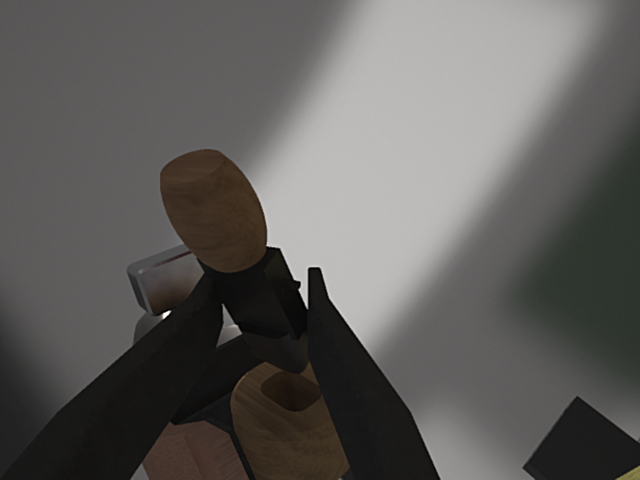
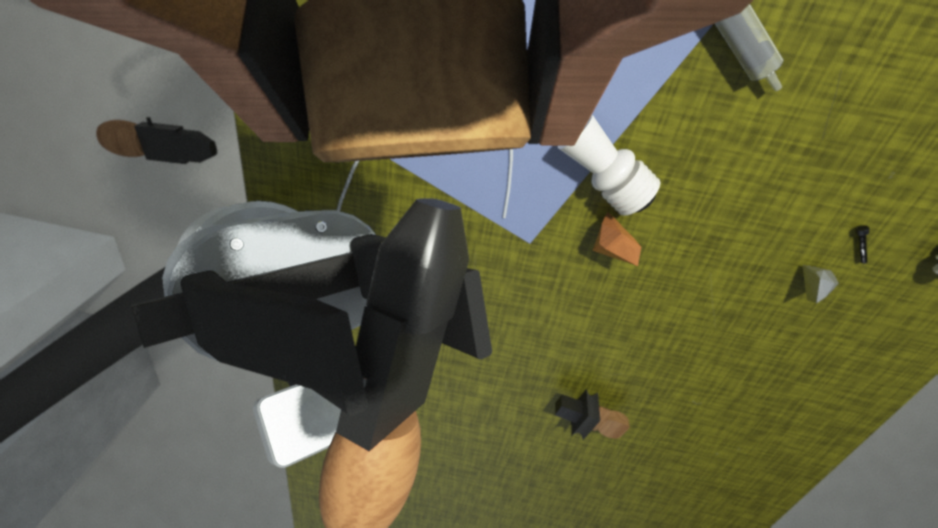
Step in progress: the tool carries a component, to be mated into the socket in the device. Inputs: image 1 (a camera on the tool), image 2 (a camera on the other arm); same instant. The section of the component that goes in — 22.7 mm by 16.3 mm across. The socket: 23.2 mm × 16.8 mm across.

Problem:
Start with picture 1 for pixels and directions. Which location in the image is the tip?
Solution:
(294, 363)
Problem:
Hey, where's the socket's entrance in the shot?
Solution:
(290, 389)
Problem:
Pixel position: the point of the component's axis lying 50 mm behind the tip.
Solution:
(244, 267)
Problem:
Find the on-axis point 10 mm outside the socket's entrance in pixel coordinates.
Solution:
(288, 368)
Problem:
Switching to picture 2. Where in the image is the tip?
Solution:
(439, 203)
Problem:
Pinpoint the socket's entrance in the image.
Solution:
(423, 155)
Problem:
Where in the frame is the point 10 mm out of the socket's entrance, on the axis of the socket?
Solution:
(427, 201)
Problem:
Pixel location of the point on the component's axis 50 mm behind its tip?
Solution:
(389, 396)
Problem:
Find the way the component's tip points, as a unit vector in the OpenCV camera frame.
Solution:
[0.26, -0.93, -0.26]
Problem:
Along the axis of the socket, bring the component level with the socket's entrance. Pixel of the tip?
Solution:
(434, 154)
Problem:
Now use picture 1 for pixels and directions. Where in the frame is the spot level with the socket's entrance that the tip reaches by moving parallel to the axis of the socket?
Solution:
(296, 386)
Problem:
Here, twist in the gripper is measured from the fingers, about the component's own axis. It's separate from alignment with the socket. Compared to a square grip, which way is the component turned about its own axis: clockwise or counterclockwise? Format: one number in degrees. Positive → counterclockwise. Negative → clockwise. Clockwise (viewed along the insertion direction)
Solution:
-29
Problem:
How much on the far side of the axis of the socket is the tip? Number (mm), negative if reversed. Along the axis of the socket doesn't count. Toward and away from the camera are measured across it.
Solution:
+1.6
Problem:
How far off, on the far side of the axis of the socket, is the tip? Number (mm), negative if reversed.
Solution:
+1.6
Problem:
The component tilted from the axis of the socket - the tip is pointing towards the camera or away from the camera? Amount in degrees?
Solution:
away, 13°
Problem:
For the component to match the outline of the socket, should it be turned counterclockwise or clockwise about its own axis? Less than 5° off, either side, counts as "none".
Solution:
clockwise
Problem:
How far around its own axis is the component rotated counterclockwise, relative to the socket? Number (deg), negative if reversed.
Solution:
+13
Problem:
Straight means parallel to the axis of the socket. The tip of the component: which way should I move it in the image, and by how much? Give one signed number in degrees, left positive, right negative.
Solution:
15°
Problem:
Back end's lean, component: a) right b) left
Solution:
b
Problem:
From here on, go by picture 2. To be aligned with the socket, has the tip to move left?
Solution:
yes
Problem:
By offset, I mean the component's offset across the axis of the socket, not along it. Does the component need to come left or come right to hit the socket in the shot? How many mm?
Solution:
Left, 2.6 mm
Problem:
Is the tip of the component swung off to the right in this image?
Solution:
Yes.
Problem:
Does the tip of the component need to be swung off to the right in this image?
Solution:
No.
